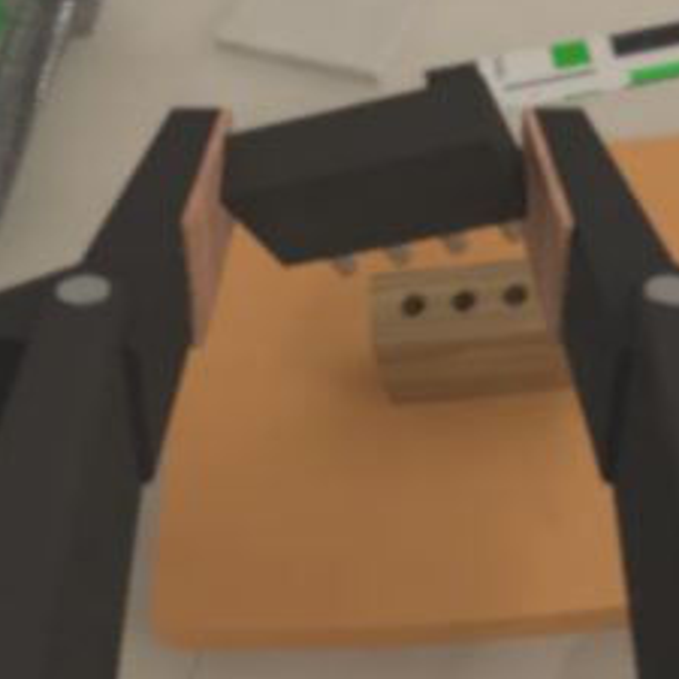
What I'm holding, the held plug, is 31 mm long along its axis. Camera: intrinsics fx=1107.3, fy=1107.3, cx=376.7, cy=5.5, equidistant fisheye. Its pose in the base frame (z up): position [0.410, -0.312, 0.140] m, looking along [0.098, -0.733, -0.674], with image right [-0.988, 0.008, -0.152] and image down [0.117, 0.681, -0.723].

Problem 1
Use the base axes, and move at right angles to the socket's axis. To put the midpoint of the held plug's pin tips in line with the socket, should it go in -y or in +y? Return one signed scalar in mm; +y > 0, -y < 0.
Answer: -6
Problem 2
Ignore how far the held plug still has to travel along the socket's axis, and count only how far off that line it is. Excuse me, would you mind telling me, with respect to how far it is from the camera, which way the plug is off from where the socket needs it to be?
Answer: Too near the camera
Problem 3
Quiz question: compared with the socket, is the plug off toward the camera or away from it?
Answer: Toward it
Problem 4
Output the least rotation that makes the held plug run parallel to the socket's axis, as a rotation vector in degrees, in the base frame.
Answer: [8, -11, 0]
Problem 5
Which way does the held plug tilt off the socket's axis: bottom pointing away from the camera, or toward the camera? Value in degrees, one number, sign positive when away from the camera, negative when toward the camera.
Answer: 7
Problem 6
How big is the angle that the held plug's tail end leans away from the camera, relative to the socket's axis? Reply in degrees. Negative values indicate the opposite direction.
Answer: -7
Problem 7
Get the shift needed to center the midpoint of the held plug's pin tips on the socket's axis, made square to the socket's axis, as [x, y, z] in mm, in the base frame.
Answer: [-6.7, -5.8, 0.0]
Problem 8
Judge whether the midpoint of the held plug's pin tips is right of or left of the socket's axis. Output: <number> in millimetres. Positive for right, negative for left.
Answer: -7
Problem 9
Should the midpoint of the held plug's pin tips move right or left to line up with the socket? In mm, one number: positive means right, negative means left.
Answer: 7
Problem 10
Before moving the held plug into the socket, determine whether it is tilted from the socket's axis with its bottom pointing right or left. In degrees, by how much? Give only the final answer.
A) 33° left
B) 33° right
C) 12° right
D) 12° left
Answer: C
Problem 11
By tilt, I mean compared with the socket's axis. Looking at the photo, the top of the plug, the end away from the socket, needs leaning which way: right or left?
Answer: right
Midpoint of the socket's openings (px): (488, 297)
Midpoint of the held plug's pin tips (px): (429, 250)
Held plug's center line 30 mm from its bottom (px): (350, 142)
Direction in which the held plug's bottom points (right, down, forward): [0.34, 0.59, 0.73]
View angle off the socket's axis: 32°
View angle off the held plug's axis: 31°
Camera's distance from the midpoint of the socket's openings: 17.4 cm
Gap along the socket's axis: 23 mm
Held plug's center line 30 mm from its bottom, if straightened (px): (399, 106)
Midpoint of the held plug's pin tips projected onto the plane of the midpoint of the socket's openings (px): (447, 333)
